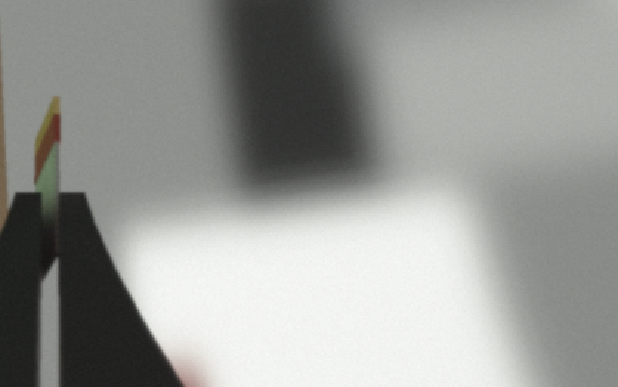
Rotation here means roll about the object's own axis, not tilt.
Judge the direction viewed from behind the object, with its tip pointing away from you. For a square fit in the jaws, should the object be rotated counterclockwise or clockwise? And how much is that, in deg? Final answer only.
16 deg counterclockwise
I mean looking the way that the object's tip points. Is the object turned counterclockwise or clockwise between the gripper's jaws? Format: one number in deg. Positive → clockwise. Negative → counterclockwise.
16
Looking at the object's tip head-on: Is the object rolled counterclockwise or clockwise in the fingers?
Counterclockwise
